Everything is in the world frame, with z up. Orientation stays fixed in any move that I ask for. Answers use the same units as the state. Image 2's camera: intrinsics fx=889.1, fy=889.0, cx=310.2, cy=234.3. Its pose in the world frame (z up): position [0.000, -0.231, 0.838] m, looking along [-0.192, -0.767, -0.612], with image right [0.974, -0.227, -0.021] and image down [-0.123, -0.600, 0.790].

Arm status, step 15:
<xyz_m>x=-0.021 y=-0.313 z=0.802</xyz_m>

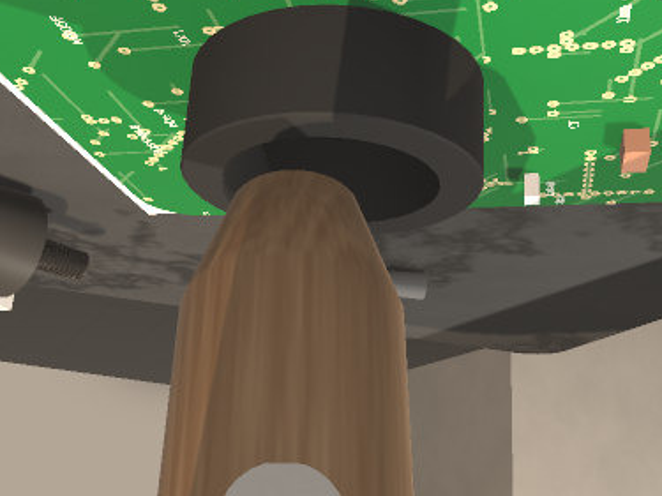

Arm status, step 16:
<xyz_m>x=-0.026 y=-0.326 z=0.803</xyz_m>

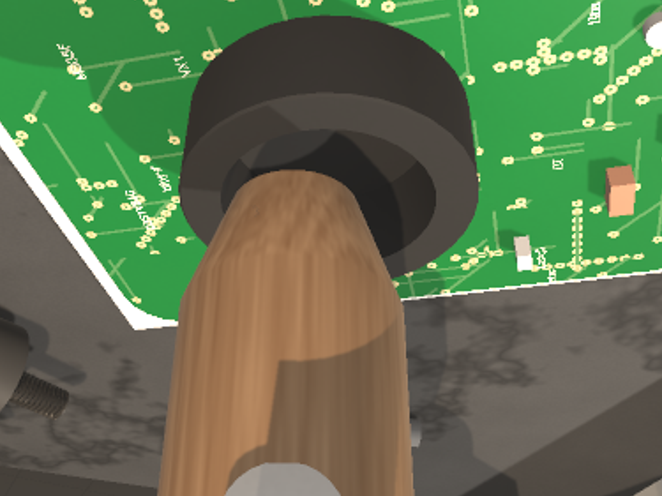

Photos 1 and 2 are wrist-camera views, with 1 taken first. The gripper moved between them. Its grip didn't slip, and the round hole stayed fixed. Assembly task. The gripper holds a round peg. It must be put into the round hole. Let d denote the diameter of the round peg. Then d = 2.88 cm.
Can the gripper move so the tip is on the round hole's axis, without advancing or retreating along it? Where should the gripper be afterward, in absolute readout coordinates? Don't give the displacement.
x=-0.023 y=-0.334 z=0.803
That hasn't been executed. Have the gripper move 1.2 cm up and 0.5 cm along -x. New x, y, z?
x=-0.031 y=-0.326 z=0.815
